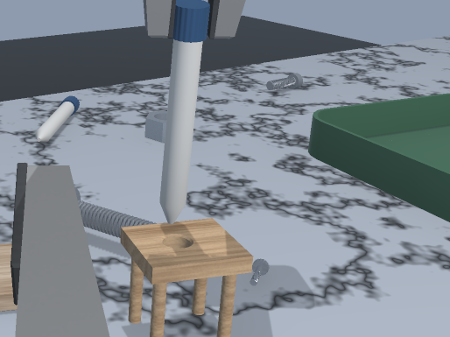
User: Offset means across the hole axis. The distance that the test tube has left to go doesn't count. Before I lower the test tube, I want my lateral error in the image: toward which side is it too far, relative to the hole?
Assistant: The left.
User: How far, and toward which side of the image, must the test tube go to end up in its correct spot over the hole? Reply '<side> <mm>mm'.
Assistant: right 2.7mm
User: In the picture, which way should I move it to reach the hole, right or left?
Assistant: right
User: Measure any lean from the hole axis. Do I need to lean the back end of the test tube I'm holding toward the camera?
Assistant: No.
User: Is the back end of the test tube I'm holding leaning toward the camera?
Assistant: Yes.
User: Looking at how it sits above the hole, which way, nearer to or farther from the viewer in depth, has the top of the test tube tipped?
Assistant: Toward the viewer
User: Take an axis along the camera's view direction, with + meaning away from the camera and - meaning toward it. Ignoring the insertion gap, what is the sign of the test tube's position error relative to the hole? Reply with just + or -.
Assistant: +
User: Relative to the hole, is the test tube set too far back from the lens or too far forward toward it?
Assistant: Too far back from the lens, 15.5 mm.
